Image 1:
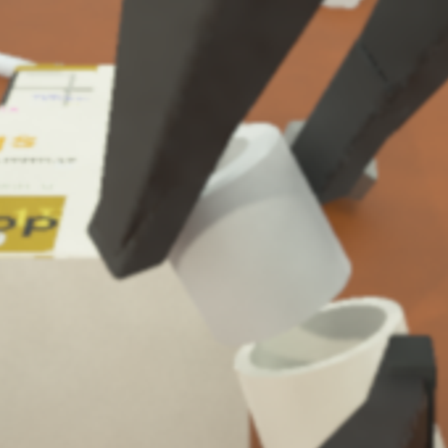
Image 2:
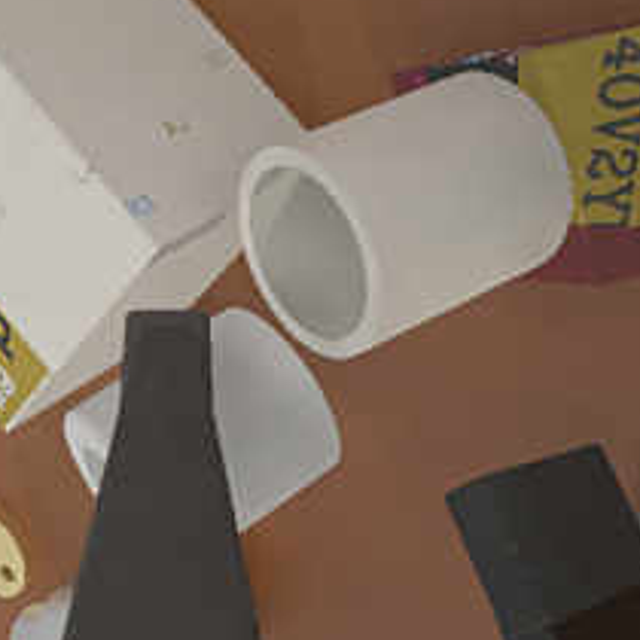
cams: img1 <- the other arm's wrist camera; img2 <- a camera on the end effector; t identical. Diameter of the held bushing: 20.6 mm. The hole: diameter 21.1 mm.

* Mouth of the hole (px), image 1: (318, 335)
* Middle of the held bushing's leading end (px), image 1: (281, 299)
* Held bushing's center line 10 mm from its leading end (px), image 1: (247, 237)
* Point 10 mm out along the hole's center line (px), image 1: (297, 273)
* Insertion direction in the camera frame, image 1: [0.27, 0.92, 0.30]
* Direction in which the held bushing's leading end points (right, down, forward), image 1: [0.40, 0.82, 0.40]
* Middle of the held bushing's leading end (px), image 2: (278, 388)
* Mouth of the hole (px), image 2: (305, 254)
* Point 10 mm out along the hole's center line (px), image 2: (234, 285)
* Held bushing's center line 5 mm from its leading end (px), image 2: (242, 412)
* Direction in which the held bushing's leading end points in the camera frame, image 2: [0.80, -0.52, 0.28]
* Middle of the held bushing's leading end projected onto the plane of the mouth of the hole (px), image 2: (354, 351)
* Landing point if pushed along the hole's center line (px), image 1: (305, 370)
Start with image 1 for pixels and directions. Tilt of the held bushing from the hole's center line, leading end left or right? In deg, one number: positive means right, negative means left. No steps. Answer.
9.8
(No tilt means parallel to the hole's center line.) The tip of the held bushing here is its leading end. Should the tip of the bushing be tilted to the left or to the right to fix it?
The tip should be tilted to the left.
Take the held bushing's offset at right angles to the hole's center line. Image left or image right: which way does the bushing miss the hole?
Image left
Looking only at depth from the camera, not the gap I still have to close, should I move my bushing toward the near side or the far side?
Toward the far side.
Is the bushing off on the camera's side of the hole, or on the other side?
the camera's side
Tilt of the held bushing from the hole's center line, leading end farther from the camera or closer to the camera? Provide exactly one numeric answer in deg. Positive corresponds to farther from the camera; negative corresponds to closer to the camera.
5.4
